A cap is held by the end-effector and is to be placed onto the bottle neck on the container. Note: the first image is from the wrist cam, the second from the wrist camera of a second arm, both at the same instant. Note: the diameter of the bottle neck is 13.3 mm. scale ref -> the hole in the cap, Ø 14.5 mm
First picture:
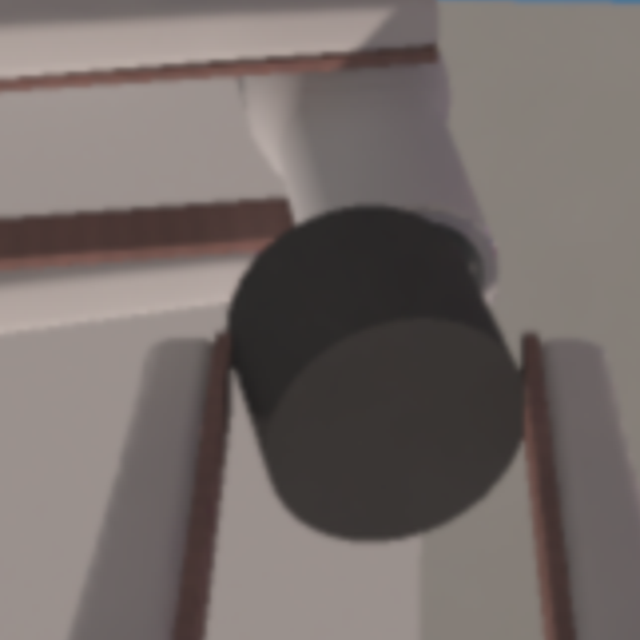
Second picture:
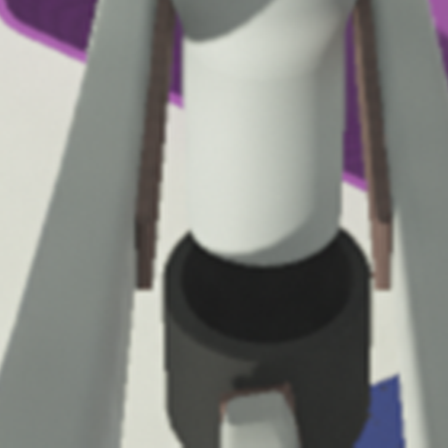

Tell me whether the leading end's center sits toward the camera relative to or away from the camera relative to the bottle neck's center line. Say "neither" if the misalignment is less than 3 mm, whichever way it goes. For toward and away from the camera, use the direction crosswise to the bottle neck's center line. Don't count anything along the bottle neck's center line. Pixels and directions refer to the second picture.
toward
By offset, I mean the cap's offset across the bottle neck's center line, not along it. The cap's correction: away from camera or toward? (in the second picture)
Away from the camera.
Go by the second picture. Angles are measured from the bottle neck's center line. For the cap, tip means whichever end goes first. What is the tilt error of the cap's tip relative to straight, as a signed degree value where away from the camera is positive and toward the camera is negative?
-3.7°
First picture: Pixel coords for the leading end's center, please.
[349, 310]
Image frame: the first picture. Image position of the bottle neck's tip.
[410, 285]
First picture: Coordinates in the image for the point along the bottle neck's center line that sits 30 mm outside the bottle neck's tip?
[507, 579]
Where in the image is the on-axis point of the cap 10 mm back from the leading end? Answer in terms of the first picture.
[385, 399]
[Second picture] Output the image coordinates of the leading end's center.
[267, 276]
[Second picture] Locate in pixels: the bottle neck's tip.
[264, 213]
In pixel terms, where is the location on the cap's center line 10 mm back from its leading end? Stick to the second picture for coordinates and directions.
[267, 366]
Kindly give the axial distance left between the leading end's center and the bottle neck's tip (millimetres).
2.4 mm
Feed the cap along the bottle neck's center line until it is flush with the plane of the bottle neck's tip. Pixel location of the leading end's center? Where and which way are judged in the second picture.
[267, 252]
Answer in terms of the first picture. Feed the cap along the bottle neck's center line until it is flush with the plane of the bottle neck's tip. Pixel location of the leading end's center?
[343, 290]
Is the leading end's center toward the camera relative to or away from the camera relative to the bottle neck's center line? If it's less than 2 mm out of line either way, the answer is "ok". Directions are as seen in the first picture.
ok
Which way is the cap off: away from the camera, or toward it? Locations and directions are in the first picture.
toward
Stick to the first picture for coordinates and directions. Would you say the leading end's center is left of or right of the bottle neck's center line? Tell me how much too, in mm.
left, 4.6 mm
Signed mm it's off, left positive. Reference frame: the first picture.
4.6 mm
